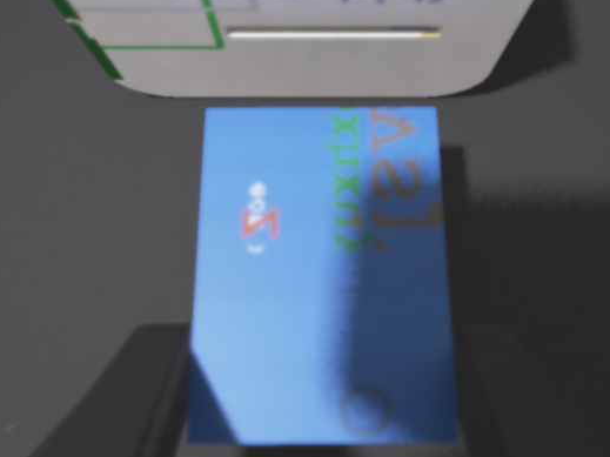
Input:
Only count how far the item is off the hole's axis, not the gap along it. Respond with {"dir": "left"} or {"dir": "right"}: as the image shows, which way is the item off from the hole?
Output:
{"dir": "left"}

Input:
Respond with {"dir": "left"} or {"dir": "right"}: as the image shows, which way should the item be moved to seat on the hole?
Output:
{"dir": "right"}

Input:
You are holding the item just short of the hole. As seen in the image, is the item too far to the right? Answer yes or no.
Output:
No

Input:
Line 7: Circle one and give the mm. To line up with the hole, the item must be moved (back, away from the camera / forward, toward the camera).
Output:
Back, away from the camera, 1.1 mm

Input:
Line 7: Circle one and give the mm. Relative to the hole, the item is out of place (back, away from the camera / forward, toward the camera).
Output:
Forward, toward the camera, 1.1 mm
